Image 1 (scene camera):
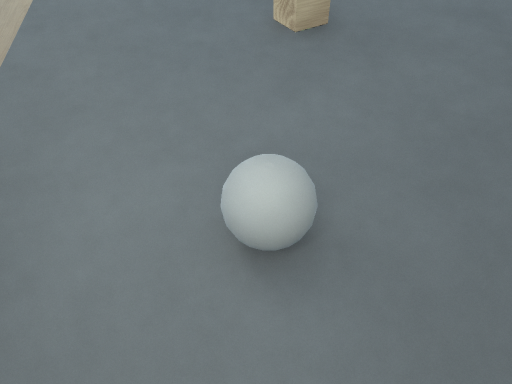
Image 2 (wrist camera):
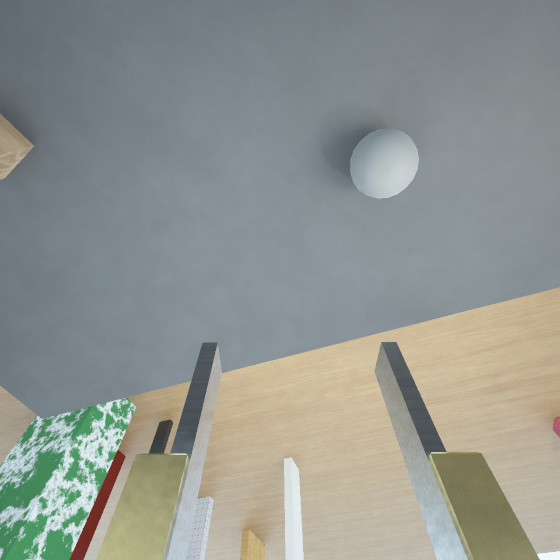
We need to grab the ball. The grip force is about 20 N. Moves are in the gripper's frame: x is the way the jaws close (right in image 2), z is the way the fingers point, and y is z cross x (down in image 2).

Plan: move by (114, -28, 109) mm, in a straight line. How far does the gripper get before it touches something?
All the way

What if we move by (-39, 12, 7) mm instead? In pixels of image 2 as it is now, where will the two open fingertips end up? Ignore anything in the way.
(152, 365) and (299, 364)

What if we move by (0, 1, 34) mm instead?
(229, 317) and (362, 316)

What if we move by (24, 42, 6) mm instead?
(268, 399) and (402, 398)

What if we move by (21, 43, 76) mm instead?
(267, 324) and (369, 324)

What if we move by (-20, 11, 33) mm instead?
(197, 331) and (327, 330)

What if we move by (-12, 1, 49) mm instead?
(213, 302) and (338, 301)

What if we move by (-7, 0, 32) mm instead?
(217, 317) and (352, 317)

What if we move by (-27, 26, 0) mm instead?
(176, 391) and (321, 390)
